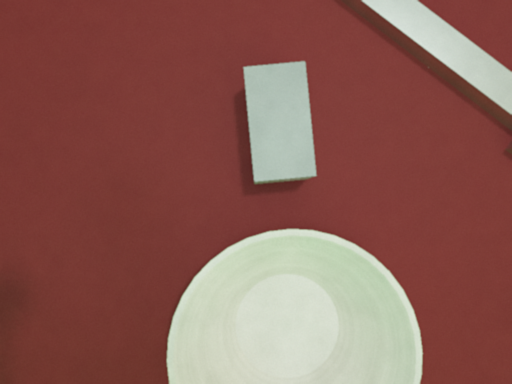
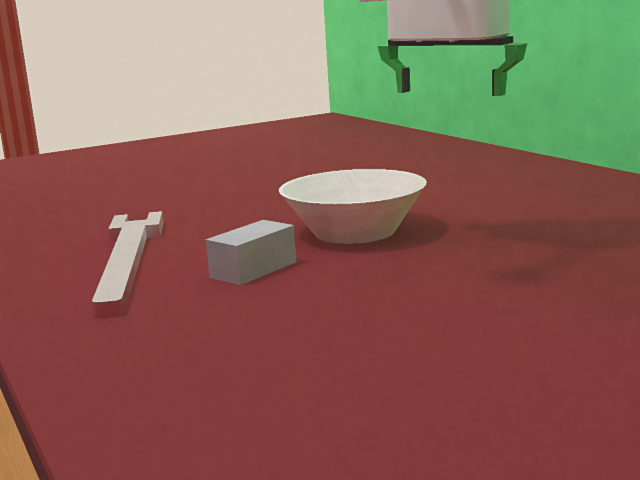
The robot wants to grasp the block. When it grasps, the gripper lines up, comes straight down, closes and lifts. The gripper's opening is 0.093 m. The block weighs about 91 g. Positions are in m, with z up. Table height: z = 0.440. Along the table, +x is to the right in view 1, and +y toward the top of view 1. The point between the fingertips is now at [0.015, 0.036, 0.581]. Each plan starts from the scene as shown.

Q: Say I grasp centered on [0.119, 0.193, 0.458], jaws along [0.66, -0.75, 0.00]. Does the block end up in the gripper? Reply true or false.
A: false

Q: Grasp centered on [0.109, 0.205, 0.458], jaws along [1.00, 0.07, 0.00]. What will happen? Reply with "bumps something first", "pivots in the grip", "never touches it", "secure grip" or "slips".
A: secure grip

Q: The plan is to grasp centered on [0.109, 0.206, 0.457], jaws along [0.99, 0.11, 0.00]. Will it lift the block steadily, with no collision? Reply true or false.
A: true

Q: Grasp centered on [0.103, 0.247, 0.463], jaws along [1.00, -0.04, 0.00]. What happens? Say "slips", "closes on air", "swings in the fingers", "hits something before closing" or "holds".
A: slips

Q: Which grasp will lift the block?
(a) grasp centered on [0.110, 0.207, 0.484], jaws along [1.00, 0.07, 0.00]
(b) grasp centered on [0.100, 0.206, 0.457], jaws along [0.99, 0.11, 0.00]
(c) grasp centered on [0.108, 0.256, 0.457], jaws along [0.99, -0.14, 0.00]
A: (b)

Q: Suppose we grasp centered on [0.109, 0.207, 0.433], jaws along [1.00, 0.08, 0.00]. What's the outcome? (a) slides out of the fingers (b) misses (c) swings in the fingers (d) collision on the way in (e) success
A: d

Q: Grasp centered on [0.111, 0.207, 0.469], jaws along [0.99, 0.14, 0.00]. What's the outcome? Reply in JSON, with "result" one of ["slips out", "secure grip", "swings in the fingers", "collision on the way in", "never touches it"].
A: {"result": "secure grip"}

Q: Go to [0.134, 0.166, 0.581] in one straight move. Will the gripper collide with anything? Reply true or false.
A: false

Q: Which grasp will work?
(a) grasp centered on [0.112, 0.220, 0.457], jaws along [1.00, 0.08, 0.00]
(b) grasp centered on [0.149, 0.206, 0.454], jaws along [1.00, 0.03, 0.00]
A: (a)

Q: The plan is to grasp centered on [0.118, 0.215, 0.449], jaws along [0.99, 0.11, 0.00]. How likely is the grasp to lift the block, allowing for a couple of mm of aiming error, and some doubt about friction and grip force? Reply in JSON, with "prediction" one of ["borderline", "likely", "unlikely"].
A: {"prediction": "likely"}
